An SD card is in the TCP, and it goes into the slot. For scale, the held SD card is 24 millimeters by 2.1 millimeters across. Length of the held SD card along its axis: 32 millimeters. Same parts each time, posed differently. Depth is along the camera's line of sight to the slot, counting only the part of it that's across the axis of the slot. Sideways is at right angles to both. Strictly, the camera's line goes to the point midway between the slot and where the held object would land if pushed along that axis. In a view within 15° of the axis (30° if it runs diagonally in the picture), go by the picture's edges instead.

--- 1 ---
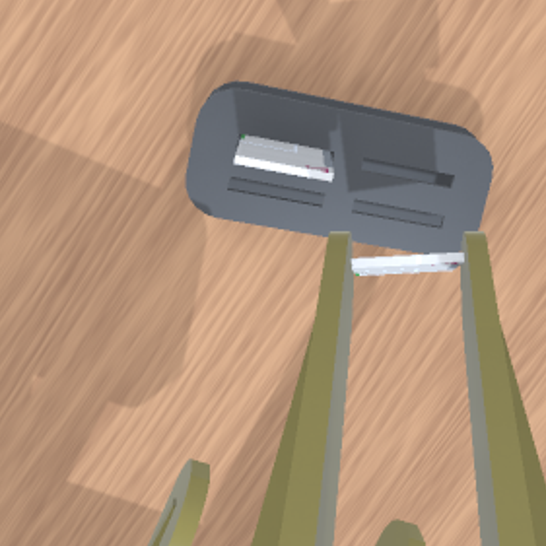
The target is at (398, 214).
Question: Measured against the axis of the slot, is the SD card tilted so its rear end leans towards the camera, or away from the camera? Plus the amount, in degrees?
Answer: towards, 26.4°
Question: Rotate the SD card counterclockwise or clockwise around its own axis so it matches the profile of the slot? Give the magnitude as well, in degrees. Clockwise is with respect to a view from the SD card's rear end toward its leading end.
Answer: clockwise, 14.2°
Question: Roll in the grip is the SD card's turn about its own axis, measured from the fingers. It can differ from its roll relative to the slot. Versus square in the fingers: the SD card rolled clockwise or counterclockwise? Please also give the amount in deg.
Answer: counterclockwise, 3.2°
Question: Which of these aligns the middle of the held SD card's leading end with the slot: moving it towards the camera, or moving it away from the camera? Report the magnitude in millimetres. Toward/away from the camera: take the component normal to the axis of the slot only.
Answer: towards, 6.5 mm
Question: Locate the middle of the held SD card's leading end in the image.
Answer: (404, 269)
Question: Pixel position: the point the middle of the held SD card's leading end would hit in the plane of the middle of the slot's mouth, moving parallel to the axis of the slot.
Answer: (394, 239)

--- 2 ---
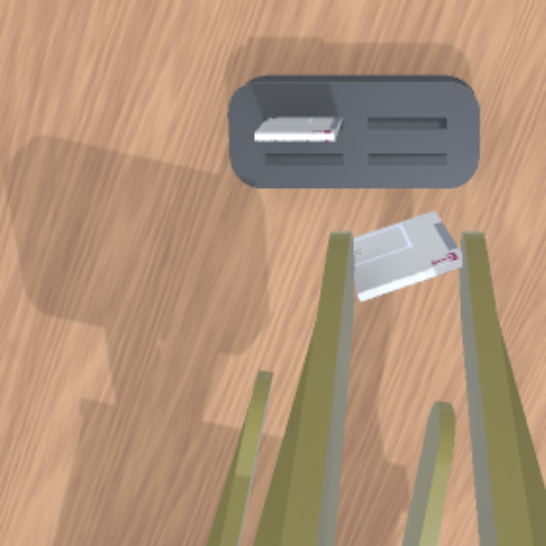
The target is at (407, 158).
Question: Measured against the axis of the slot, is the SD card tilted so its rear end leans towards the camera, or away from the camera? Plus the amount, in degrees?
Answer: towards, 0.6°
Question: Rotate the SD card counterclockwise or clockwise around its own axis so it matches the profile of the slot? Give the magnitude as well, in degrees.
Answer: clockwise, 15.9°
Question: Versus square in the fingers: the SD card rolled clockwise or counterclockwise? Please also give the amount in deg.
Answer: counterclockwise, 16.0°
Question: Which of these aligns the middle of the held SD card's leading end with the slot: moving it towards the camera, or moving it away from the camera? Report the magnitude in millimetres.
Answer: towards, 2.8 mm
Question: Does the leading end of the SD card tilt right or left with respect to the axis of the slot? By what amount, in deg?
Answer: left, 9.5°
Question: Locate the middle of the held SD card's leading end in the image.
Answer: (390, 229)
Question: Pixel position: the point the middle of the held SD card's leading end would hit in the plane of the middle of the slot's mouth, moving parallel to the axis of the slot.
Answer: (394, 167)

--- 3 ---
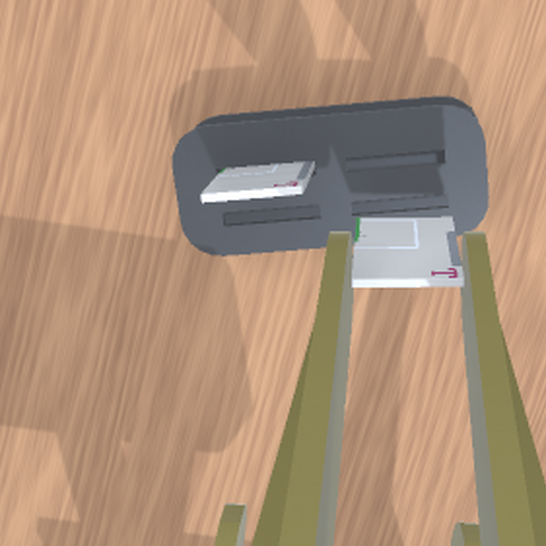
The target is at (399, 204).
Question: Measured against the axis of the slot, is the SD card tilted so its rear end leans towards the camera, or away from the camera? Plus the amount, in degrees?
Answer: away, 4.8°
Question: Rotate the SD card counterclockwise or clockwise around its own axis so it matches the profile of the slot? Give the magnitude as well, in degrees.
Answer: counterclockwise, 5.0°
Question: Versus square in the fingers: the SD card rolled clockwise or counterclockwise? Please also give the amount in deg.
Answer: clockwise, 0.1°
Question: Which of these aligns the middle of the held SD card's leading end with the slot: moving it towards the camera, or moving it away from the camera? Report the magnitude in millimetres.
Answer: towards, 1.6 mm
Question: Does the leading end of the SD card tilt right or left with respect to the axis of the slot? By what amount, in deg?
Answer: left, 1.5°
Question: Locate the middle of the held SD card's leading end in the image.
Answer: (404, 220)
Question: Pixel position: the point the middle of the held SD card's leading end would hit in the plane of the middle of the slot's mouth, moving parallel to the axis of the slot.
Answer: (404, 210)

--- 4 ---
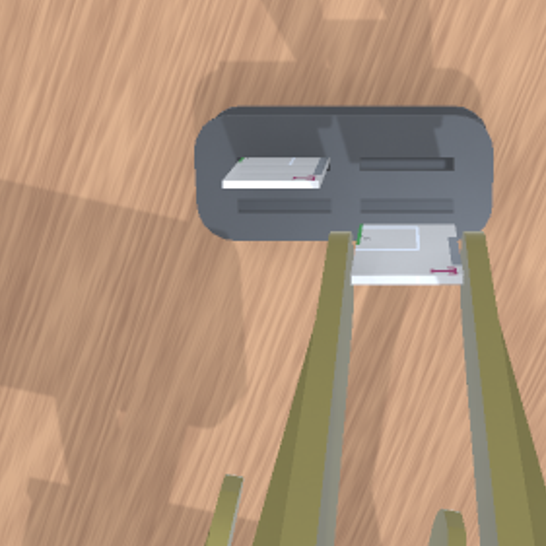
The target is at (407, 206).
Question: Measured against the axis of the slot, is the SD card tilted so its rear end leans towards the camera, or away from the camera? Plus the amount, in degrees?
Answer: 0.0°
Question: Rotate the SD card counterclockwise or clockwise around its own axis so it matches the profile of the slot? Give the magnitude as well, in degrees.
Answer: 0.0°
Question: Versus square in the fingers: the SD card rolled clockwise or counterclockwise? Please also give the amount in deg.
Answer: 0.0°
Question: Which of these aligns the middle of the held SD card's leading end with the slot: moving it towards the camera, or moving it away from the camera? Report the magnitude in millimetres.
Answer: 0.0 mm
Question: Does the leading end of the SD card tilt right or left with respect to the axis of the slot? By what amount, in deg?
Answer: 0.0°
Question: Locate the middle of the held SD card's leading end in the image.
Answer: (407, 228)
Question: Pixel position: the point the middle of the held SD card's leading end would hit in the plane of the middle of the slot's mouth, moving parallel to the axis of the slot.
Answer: (407, 206)

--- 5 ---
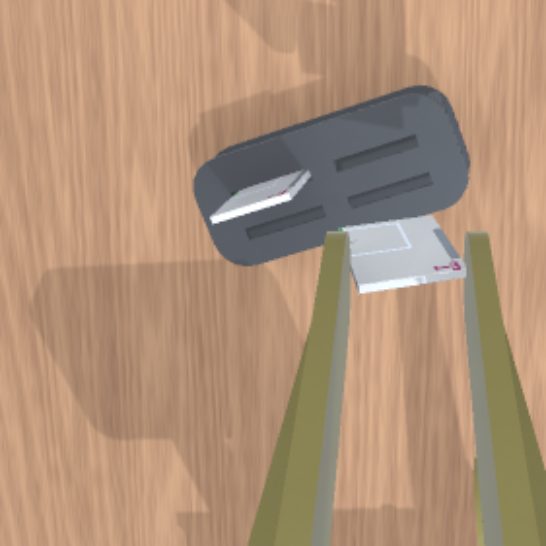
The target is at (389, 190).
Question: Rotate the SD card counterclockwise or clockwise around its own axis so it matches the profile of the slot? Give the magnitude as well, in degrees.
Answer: counterclockwise, 16.5°
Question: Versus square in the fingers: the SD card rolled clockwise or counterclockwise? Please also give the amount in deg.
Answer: counterclockwise, 3.2°
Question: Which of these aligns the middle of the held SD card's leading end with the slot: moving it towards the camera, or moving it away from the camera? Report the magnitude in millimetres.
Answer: away, 2.9 mm
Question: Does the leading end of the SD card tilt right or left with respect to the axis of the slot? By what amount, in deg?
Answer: left, 18.6°
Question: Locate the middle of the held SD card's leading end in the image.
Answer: (385, 225)
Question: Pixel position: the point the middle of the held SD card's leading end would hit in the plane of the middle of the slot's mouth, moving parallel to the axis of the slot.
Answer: (402, 186)
